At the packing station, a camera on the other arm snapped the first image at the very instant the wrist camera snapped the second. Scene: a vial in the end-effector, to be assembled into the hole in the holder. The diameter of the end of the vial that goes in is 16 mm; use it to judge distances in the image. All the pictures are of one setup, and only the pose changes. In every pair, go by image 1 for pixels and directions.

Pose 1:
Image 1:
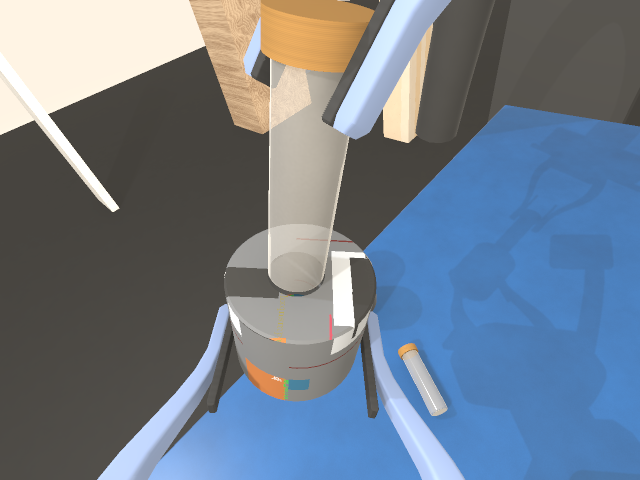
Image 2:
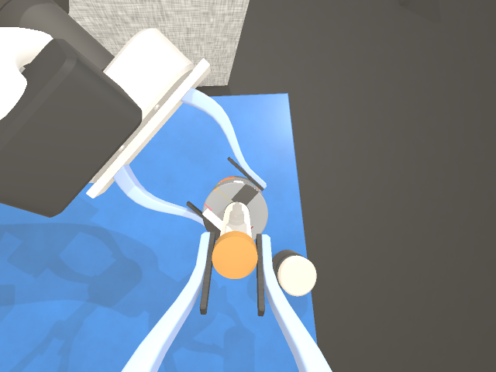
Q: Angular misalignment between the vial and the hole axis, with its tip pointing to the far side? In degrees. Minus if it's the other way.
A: -2
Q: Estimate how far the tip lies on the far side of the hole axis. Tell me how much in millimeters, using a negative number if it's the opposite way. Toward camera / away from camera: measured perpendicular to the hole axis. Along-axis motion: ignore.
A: -0.1
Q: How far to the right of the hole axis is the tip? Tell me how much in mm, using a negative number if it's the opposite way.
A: -0.1
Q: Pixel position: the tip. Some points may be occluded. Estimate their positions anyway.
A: (296, 272)
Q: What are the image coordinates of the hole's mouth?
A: (296, 272)
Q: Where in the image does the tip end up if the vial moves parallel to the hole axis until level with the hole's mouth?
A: (296, 273)
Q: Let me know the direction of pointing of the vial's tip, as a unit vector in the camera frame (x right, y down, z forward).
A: [-0.11, 0.73, 0.68]

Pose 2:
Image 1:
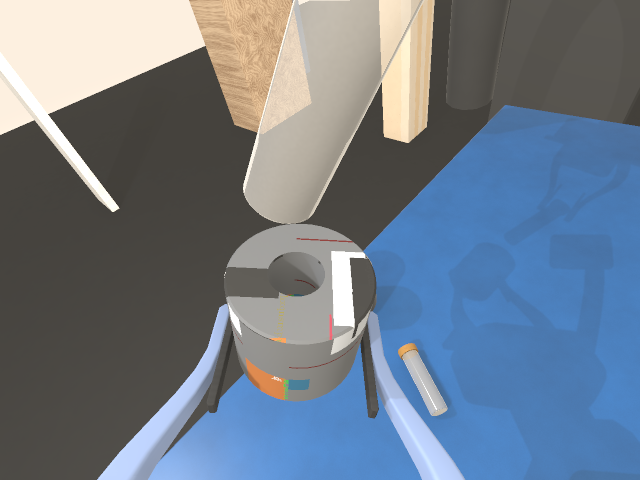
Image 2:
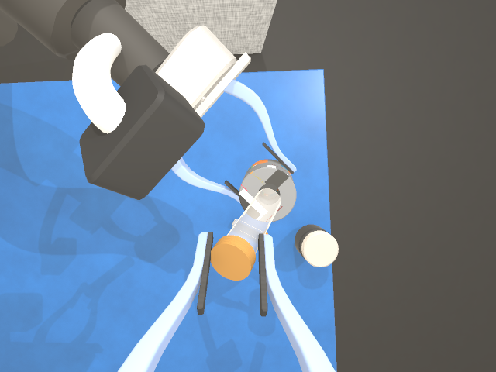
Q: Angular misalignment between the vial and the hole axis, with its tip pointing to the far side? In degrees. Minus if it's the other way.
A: 5
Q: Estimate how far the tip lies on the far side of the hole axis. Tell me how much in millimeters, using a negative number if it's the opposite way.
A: -3.8
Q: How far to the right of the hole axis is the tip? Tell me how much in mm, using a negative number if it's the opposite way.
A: -4.5
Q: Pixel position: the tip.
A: (279, 198)
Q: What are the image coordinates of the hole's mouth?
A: (296, 272)
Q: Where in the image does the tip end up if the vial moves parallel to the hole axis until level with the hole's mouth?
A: (280, 283)
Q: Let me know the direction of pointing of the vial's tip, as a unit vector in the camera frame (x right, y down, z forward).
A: [-0.36, 0.60, 0.71]

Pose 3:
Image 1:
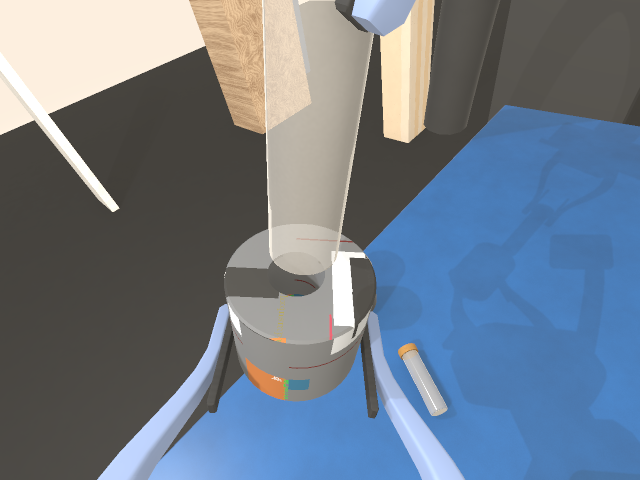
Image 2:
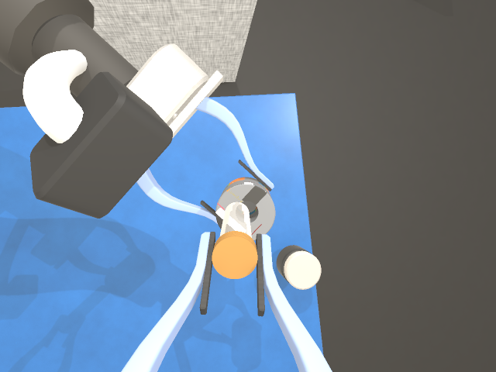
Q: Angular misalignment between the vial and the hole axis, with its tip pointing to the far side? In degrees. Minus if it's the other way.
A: -2
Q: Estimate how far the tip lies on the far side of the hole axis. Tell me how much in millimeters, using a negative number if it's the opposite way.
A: -7.5
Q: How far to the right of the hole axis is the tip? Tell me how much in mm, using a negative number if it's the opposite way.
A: 1.6
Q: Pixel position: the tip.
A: (303, 252)
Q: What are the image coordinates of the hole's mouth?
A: (296, 272)
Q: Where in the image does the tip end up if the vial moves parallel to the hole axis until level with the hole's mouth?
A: (300, 294)
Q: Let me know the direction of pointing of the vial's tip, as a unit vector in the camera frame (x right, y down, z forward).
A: [-0.08, 0.73, 0.68]

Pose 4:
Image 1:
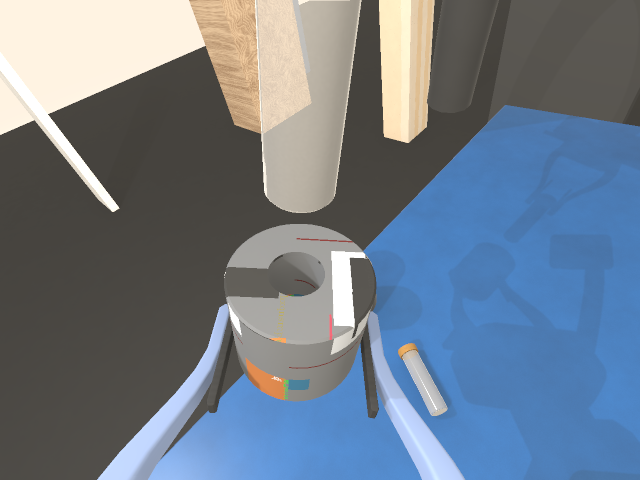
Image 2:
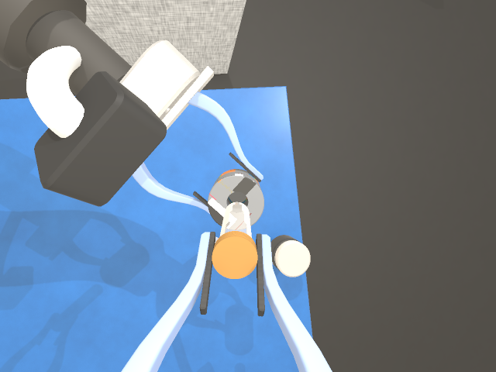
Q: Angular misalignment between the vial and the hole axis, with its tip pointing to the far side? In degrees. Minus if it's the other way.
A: 0
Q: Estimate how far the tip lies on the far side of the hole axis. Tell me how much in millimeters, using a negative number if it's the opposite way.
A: 0.0
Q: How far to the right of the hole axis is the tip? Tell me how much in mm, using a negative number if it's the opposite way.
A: 0.0
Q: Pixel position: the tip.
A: (299, 192)
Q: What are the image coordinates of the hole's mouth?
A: (296, 272)
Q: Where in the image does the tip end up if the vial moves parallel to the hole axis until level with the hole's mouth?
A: (296, 272)
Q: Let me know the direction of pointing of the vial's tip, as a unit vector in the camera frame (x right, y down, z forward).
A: [-0.08, 0.70, 0.71]

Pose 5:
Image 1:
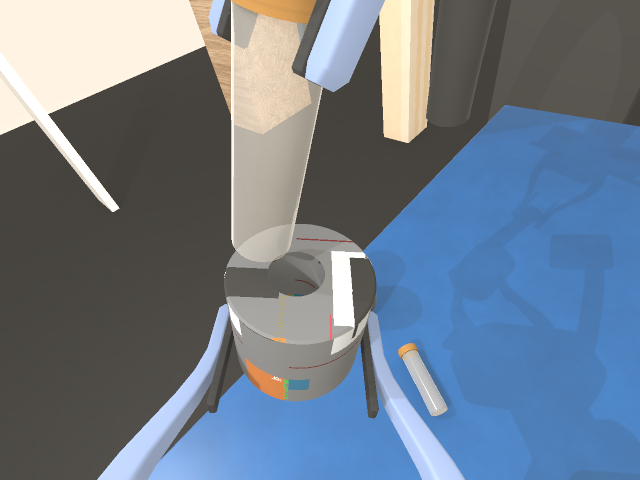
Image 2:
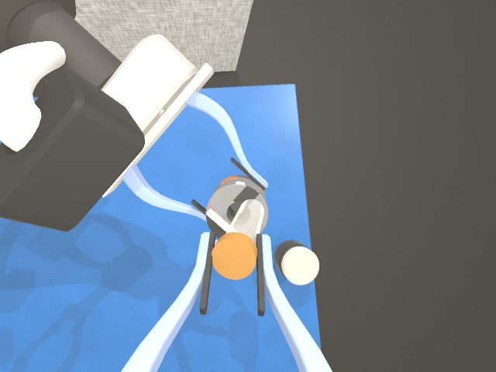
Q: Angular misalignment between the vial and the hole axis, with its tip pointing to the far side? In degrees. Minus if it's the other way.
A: 5
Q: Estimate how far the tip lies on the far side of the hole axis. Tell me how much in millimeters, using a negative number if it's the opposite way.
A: 4.4
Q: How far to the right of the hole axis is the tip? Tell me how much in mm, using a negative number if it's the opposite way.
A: -9.5
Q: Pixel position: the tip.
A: (261, 240)
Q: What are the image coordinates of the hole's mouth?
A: (296, 272)
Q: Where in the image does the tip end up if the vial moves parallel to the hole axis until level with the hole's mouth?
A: (263, 262)
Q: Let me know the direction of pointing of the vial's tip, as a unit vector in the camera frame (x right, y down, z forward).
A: [-0.19, 0.64, 0.74]

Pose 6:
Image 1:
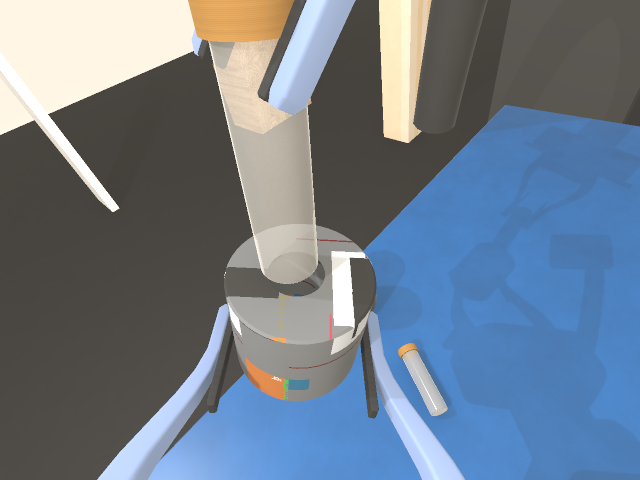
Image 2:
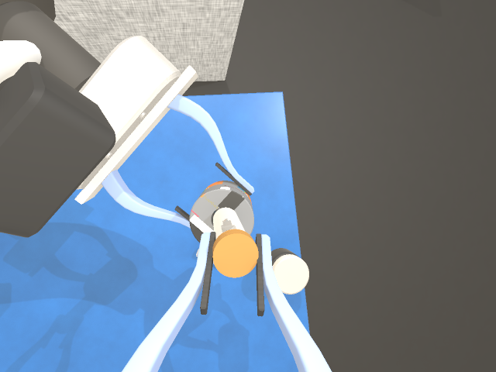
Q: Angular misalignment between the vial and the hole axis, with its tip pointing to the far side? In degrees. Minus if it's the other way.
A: -4
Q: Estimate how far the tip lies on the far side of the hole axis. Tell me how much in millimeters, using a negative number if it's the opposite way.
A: 0.2
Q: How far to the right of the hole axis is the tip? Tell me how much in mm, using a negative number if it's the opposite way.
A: -1.9
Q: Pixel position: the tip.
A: (289, 264)
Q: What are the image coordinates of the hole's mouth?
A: (296, 272)
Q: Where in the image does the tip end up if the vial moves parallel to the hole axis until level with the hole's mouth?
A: (289, 272)
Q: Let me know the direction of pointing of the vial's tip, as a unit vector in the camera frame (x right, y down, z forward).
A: [0.04, 0.75, 0.66]
